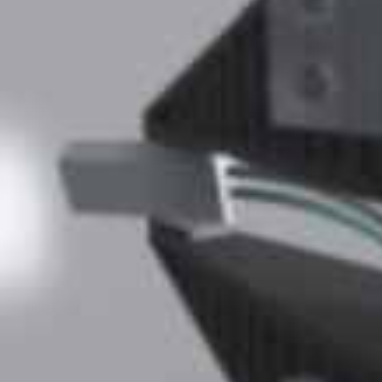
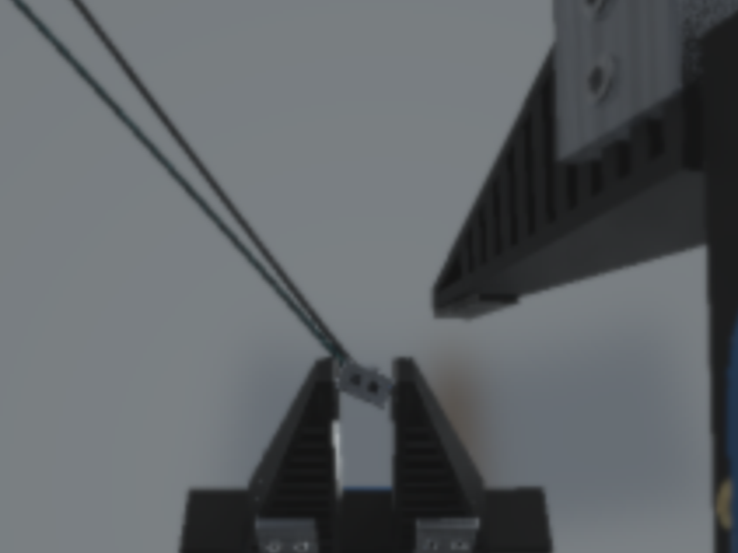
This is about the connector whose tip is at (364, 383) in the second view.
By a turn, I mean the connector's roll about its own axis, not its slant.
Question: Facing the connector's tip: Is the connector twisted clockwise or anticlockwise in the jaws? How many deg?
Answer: Clockwise, 24 deg
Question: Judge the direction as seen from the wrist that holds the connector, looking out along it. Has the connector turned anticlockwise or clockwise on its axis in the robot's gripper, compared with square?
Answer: Anticlockwise
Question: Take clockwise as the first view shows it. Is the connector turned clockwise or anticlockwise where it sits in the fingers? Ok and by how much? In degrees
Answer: Anticlockwise, 24 deg
